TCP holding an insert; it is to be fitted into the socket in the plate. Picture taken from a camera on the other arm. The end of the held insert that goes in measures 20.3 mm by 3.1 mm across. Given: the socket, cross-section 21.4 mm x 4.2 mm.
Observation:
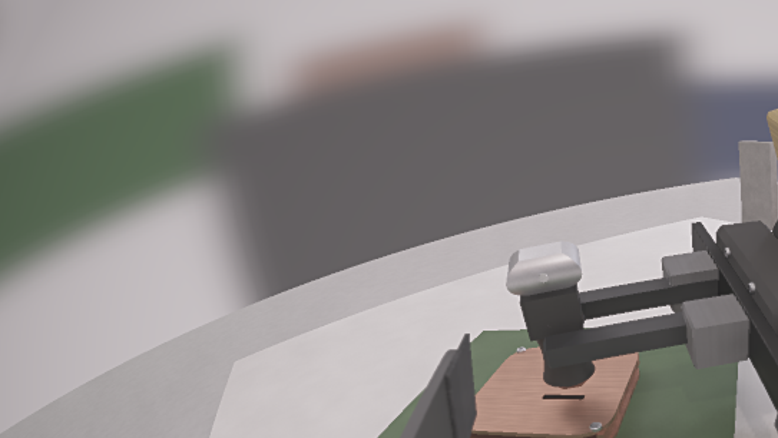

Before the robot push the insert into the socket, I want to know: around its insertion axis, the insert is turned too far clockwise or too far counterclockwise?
Too far counterclockwise
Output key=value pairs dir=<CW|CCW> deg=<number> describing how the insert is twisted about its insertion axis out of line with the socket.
dir=CCW deg=19
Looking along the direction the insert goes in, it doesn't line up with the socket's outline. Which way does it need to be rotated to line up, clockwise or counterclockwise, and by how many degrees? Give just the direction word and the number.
clockwise 19
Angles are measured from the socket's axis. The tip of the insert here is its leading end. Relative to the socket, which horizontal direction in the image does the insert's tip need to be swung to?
Left
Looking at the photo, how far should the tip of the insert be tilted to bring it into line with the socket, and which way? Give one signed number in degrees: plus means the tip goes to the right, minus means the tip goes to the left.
-3°
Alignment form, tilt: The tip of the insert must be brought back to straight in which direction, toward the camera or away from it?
The tip must be brought back 11° toward the camera.
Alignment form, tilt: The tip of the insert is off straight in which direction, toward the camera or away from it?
The tip is off straight by 11° away from the camera.
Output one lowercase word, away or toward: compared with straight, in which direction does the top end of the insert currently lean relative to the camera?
toward
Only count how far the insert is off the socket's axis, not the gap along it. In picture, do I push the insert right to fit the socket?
No
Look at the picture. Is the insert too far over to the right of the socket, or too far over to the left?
right
